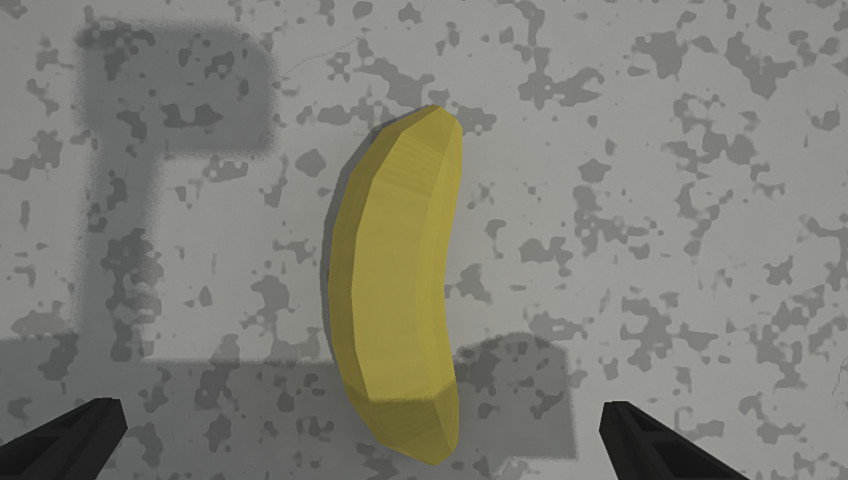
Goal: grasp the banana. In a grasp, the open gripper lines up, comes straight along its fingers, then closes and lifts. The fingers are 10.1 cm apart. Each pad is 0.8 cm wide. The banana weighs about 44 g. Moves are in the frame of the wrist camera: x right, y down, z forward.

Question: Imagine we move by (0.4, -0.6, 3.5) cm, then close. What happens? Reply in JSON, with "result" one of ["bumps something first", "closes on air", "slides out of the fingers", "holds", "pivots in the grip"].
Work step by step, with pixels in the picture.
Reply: Open fingertips: (206, 353) and (574, 356)
Their height above the table: 0.9 cm
Way in: clear.
The fingers overlap it by 1.9 cm from their tips.
Width at the pads: 3.1 cm
Once gripped, the pads press on it about 10° from head-on.
Weight: about 44 g
Center of mass: (399, 286)
The pads can hold that.
Answer: {"result": "holds"}
